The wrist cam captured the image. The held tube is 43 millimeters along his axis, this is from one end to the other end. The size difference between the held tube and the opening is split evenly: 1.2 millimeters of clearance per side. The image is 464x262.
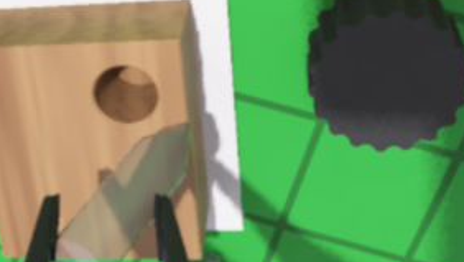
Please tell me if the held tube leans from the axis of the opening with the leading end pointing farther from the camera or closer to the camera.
closer

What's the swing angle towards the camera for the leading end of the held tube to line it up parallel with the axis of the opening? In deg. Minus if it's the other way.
-13

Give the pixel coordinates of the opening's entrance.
x=125, y=96

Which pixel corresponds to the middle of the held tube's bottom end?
x=183, y=130

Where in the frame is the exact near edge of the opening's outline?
x=132, y=68

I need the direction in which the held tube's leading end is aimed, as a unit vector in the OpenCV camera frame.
[0.51, -0.53, 0.68]

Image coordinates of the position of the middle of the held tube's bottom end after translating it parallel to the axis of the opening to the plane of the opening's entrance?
x=187, y=114
